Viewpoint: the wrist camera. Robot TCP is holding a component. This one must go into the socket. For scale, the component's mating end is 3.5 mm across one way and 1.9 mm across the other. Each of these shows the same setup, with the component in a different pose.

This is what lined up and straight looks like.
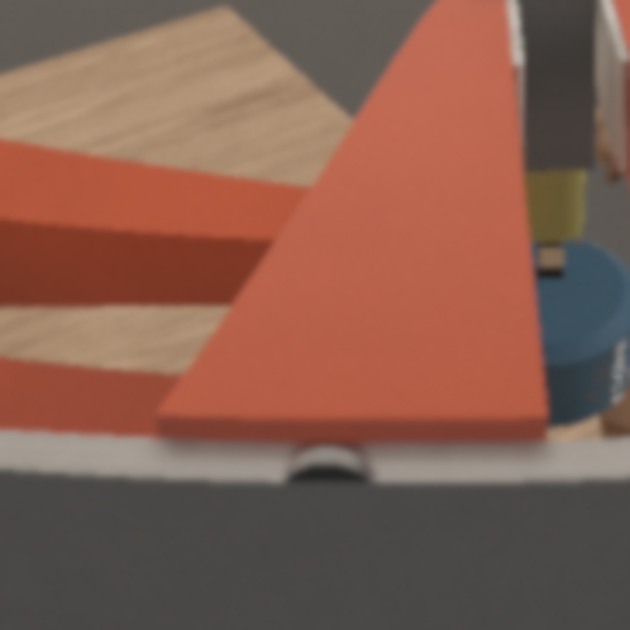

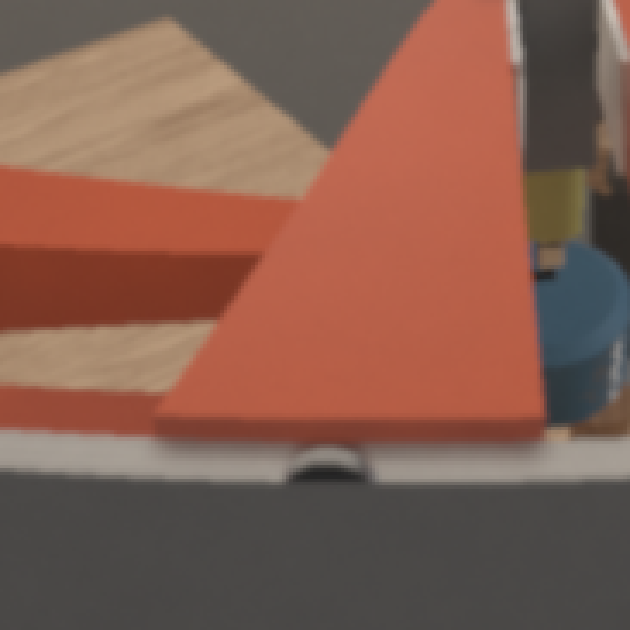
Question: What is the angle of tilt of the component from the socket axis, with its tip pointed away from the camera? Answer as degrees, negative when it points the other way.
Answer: 0
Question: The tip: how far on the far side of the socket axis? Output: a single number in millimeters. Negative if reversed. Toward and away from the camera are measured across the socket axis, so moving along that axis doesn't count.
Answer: 0
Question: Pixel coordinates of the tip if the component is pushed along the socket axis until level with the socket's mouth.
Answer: x=549, y=277

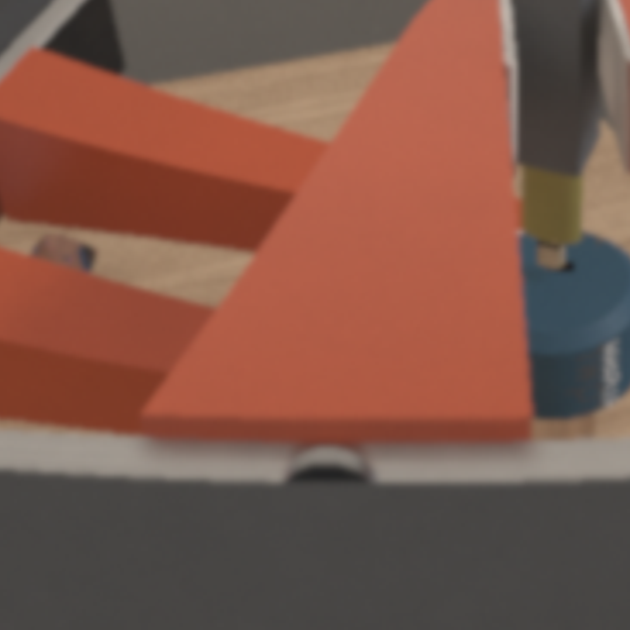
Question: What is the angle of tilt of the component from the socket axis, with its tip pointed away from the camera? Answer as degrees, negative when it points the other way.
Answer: 2
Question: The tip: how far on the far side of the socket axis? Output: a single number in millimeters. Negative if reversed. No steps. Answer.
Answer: -2
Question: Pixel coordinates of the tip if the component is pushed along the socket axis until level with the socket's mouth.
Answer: x=550, y=274

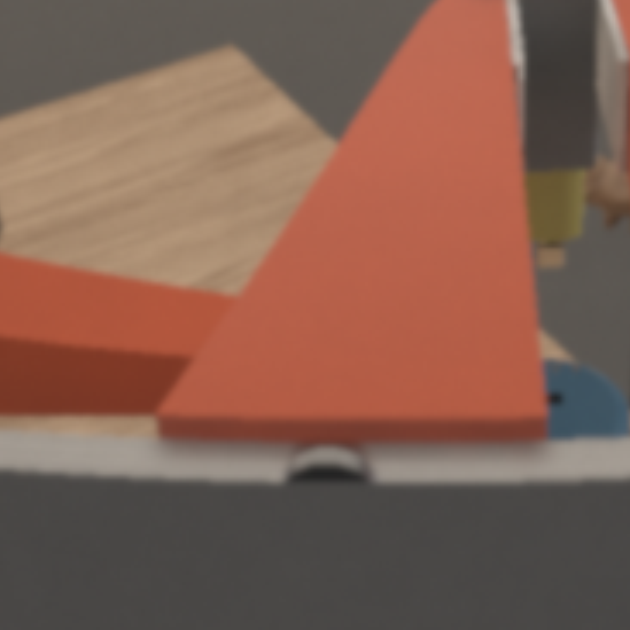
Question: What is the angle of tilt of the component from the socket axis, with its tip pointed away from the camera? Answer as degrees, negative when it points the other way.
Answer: 0
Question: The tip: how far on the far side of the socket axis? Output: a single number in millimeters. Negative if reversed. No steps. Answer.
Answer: 1
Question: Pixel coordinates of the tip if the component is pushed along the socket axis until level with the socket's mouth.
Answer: x=545, y=395

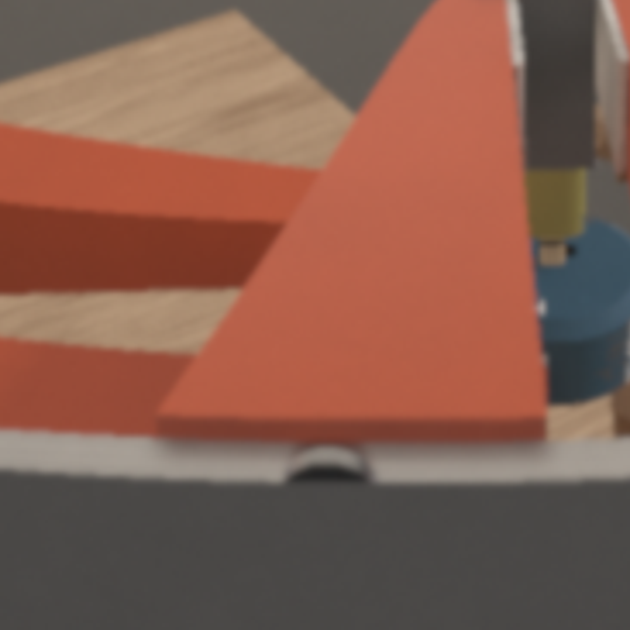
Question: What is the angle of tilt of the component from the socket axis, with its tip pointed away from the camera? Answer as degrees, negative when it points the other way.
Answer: 1
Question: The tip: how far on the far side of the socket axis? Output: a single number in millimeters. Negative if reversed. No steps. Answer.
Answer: -2
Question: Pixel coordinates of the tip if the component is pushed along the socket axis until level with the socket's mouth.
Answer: x=552, y=260

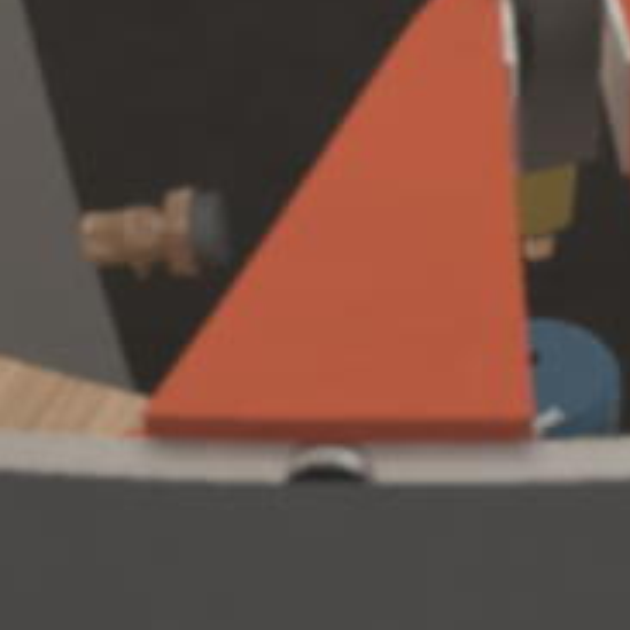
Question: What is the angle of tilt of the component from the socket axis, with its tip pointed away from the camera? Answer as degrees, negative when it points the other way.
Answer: 3
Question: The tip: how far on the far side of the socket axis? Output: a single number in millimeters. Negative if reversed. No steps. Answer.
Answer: -2
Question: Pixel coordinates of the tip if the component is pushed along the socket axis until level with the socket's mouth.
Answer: x=535, y=370
